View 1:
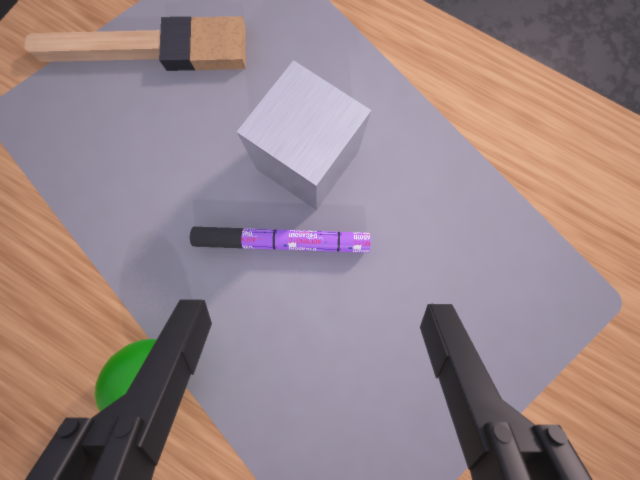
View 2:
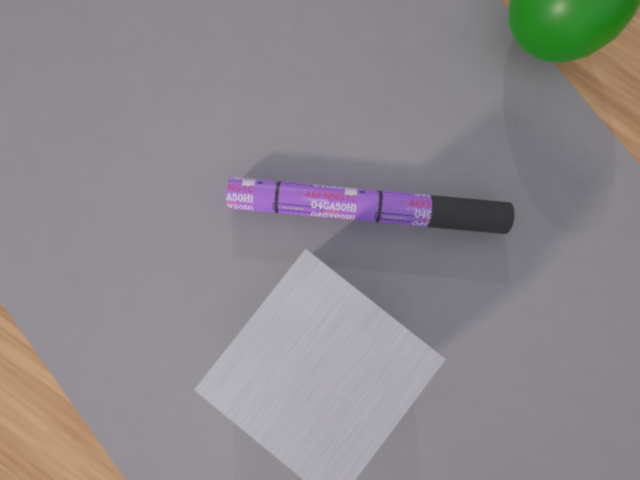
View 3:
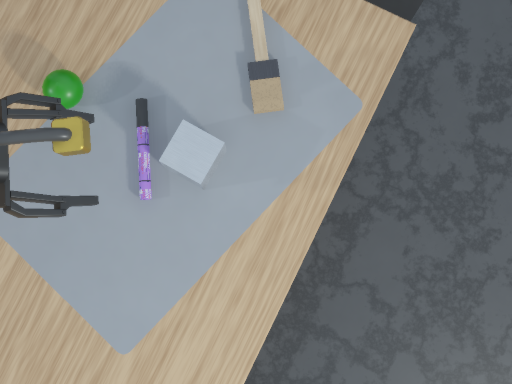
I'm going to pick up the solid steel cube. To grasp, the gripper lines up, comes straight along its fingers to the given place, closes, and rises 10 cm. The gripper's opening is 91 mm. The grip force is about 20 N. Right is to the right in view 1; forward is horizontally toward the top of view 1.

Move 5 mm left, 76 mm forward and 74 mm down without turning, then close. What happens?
It slips out as the fingers close.
